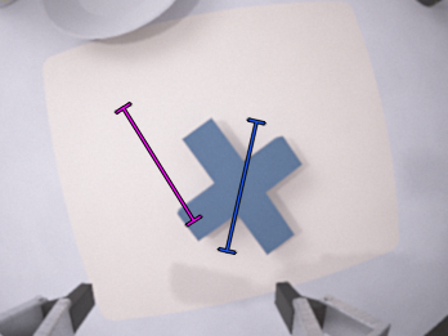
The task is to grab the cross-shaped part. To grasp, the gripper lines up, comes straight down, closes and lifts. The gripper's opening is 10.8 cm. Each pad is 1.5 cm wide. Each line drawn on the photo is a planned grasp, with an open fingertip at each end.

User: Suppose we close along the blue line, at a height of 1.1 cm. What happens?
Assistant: It's held firmly, and lifts cleanly.
